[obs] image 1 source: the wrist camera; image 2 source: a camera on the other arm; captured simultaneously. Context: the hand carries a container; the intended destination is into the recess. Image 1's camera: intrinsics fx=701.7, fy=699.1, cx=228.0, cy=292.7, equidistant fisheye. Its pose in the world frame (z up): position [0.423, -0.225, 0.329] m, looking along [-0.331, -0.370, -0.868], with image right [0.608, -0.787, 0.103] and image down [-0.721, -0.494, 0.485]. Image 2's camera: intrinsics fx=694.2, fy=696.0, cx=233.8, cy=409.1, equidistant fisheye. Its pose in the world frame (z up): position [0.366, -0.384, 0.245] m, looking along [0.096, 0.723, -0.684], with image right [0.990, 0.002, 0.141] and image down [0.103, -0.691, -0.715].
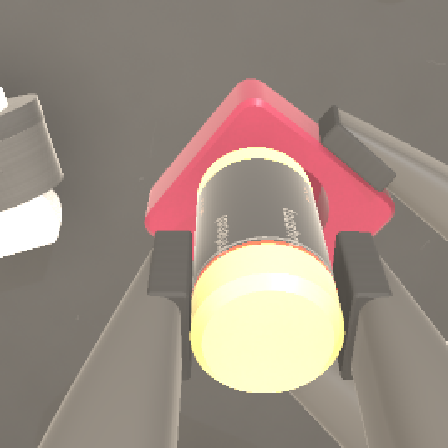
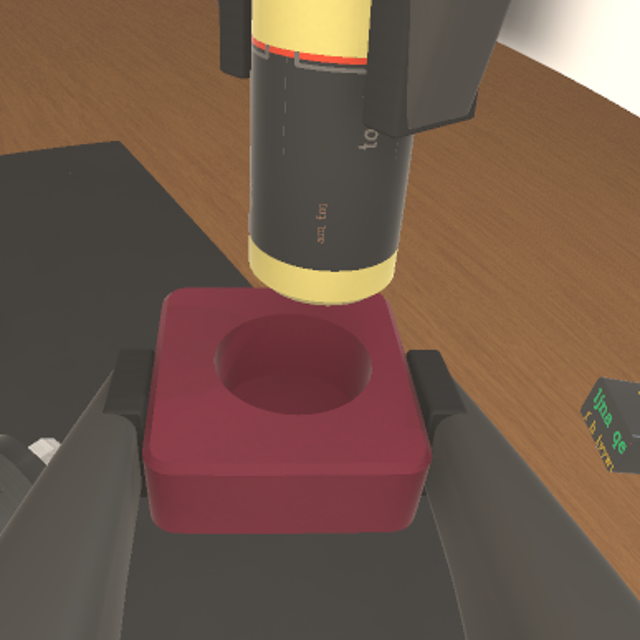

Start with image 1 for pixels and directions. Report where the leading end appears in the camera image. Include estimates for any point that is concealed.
[254, 195]
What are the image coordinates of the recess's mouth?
[273, 212]
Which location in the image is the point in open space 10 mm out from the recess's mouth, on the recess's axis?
[276, 232]
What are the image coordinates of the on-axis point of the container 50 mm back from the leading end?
[267, 331]
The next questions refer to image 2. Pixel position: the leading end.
[321, 270]
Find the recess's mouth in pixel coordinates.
[293, 360]
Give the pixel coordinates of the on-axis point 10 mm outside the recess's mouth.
[296, 314]
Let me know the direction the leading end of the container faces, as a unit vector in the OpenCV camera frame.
[0.00, 0.73, 0.69]
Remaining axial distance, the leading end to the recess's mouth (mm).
11.9 mm
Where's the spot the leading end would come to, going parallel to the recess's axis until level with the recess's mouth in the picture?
[316, 323]
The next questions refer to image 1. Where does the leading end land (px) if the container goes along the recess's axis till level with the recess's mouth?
[252, 173]
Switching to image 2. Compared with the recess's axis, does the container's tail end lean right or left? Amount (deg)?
0 degrees
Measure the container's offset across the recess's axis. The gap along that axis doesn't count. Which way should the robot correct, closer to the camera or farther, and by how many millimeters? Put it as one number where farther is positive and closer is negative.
-11.6 mm
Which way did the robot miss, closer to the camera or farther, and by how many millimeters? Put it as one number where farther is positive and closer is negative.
+11.6 mm
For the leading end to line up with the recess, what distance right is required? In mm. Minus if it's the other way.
-3.7
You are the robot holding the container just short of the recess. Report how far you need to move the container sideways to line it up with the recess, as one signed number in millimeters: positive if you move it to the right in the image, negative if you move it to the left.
-3.7 mm
